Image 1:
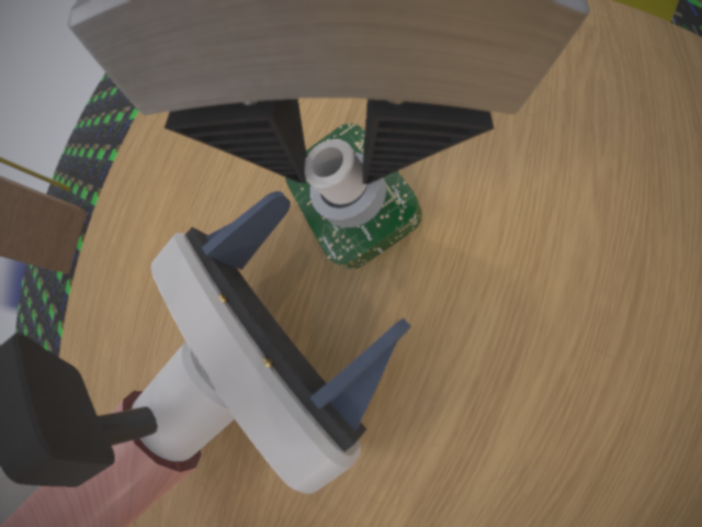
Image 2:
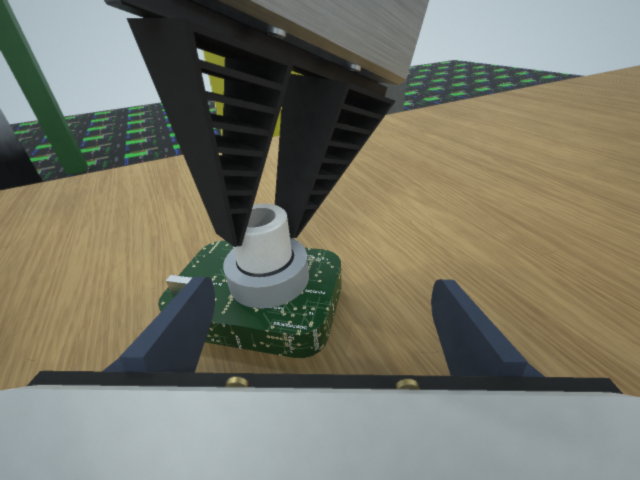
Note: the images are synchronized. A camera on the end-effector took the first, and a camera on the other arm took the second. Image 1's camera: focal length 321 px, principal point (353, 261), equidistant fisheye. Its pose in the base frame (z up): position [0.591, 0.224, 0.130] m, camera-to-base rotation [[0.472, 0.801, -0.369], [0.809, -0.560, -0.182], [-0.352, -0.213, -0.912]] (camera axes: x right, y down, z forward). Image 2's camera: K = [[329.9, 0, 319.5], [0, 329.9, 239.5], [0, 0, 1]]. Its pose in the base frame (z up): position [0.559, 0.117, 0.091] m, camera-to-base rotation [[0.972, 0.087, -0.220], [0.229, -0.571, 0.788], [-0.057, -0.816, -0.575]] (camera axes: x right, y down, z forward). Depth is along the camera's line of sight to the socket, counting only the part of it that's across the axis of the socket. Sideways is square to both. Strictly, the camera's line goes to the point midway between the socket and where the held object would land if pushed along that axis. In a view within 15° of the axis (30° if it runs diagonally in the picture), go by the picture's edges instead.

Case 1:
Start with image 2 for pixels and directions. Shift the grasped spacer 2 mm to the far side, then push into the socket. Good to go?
No. That move goes the wrong way. Shift the grasped spacer 2 mm to the near side. Then slide it straight in.
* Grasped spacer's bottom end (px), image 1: (344, 181)
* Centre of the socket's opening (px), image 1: (343, 184)
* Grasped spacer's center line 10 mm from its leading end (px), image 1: (335, 171)
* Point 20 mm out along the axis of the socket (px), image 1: (324, 163)
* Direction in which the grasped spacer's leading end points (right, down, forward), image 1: [0.35, 0.21, 0.91]
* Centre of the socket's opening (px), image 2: (265, 257)
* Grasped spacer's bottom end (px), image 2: (264, 255)
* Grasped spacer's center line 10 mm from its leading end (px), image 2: (260, 235)
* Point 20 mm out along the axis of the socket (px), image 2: (257, 216)
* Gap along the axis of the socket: 0 mm
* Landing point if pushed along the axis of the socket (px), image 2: (264, 255)
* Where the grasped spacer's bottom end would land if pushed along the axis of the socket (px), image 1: (344, 181)
